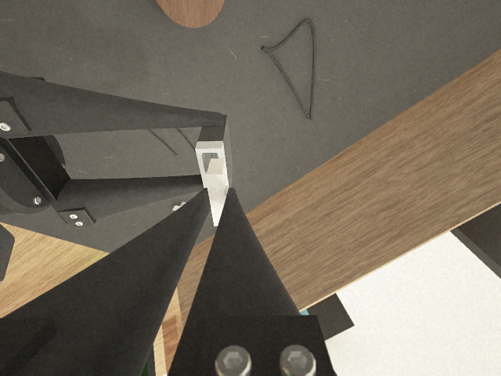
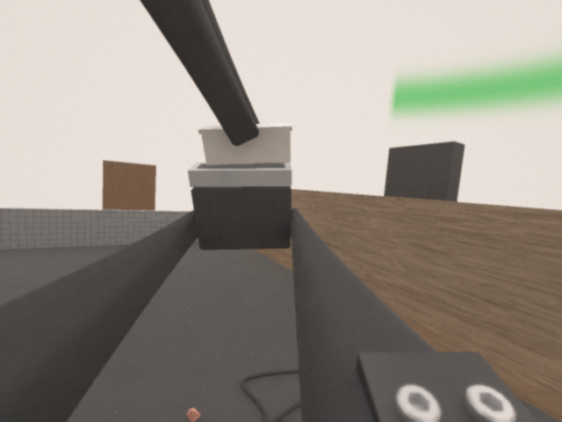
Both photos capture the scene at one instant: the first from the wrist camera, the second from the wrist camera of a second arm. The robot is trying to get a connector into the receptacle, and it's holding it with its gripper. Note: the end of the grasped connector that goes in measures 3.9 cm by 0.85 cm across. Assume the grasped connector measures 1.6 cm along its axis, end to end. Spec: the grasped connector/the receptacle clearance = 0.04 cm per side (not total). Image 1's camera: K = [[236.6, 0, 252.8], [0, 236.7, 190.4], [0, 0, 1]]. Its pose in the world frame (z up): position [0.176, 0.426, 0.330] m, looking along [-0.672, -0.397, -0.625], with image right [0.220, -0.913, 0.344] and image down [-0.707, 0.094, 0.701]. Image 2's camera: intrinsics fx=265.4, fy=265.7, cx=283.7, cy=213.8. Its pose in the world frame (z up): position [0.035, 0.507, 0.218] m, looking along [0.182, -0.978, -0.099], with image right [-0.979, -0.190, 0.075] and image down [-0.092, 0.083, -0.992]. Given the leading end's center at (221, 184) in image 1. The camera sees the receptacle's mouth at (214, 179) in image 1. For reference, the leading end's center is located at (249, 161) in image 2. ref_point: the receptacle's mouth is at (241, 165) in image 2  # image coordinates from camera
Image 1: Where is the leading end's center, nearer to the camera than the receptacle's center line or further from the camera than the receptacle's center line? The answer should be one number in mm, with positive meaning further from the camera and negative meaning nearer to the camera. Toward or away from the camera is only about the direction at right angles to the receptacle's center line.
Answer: +2.2

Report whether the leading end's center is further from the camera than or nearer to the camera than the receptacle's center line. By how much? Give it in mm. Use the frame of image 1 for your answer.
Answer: Further, 2.2 mm

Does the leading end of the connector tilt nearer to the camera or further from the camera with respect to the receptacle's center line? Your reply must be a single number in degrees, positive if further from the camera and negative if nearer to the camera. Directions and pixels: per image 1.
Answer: +1.8
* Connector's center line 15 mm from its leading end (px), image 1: (218, 201)
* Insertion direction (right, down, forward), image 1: [-0.01, -0.69, 0.72]
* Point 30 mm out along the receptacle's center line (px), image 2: (237, 94)
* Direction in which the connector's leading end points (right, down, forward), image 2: [0.03, 0.89, 0.45]
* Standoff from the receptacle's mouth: 1.0 mm
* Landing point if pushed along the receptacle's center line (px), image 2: (249, 163)
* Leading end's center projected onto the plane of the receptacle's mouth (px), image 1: (221, 183)

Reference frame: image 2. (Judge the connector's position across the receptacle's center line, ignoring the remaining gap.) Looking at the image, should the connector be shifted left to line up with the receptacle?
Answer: Yes

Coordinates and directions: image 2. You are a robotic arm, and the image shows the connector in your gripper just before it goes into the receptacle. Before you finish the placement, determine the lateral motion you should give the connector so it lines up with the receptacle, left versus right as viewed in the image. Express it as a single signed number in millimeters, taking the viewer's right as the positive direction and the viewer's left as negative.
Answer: -3.6 mm
